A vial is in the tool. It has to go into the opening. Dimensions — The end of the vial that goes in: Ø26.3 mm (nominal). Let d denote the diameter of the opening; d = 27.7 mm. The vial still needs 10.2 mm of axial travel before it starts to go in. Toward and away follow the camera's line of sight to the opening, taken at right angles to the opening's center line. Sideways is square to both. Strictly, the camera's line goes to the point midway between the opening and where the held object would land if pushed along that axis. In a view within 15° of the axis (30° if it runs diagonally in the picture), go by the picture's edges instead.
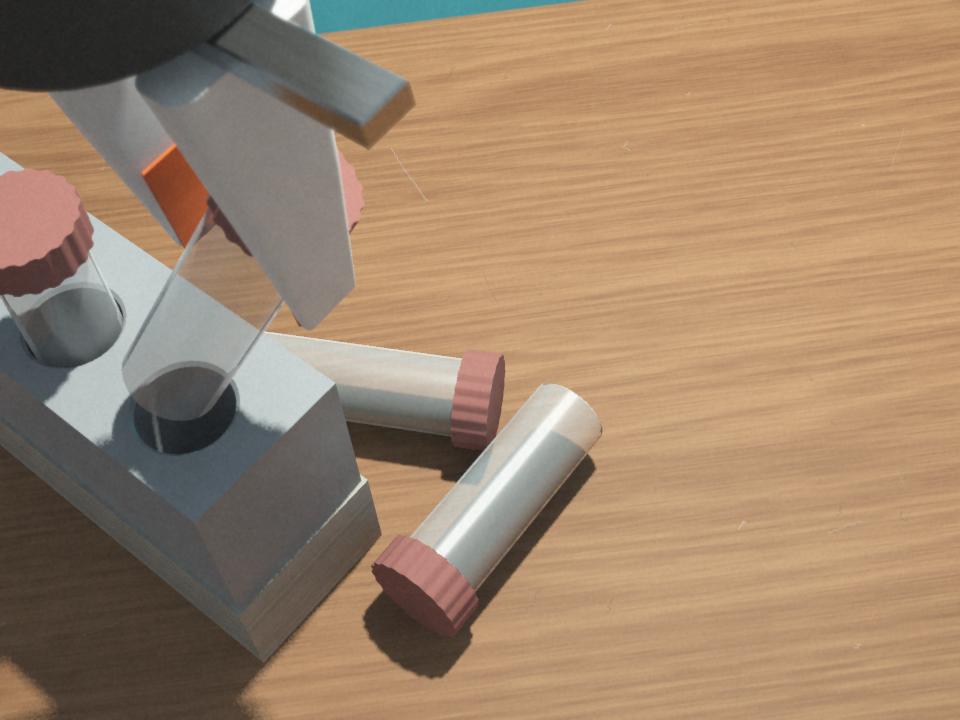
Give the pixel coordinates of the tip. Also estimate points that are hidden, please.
(170, 379)
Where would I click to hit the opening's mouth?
(184, 407)
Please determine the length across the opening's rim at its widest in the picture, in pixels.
106 px
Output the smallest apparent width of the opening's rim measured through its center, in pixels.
84 px
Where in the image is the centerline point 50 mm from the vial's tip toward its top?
(240, 267)
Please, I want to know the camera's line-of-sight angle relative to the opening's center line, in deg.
36 degrees
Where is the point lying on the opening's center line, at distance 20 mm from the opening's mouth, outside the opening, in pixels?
(164, 365)
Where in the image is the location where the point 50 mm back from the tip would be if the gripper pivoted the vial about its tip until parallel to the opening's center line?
(115, 260)
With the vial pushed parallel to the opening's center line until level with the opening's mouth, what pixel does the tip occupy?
(179, 400)
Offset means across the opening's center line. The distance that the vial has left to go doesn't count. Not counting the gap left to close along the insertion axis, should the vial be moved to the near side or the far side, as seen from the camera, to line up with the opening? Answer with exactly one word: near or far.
near
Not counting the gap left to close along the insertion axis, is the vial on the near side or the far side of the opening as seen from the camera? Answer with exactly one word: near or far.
far
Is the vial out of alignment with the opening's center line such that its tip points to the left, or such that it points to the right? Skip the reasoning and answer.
left
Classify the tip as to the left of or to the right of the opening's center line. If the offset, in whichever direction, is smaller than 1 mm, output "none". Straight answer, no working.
none
